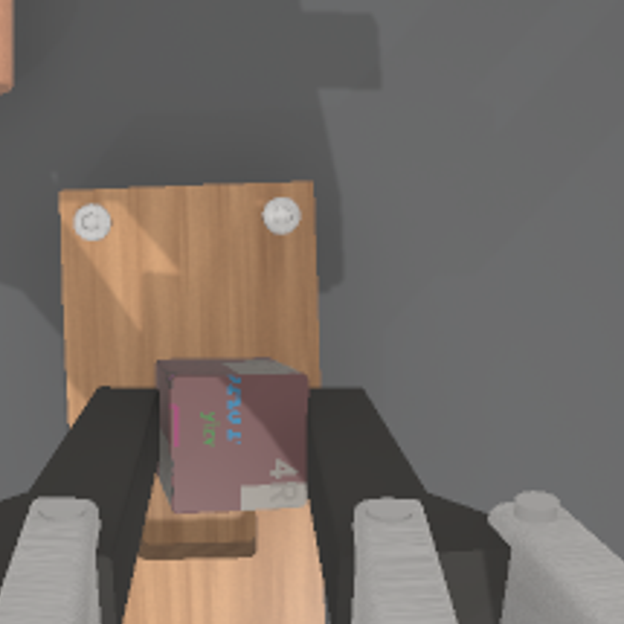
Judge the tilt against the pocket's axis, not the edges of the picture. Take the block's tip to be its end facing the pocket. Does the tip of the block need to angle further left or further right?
Further right
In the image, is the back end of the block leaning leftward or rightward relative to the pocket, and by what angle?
Rightward, 11°
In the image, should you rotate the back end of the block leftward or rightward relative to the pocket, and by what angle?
Leftward, 11°
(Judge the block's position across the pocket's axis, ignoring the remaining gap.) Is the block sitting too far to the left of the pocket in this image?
No
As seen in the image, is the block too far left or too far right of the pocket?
Too far right
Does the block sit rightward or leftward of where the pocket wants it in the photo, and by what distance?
Rightward, 3.5 mm
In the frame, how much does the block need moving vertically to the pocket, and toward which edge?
15.0 mm, toward the bottom edge
